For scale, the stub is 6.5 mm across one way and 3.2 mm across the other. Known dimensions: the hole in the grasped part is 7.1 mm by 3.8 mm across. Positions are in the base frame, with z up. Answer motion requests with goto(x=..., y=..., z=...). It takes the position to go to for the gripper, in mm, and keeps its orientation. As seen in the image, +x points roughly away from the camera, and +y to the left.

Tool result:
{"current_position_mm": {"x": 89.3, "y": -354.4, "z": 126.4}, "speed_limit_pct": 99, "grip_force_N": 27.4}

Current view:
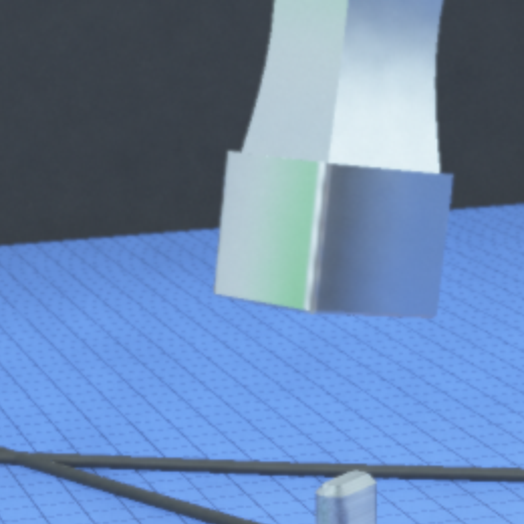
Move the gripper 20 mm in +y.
goto(x=89.3, y=-334.4, z=126.4)
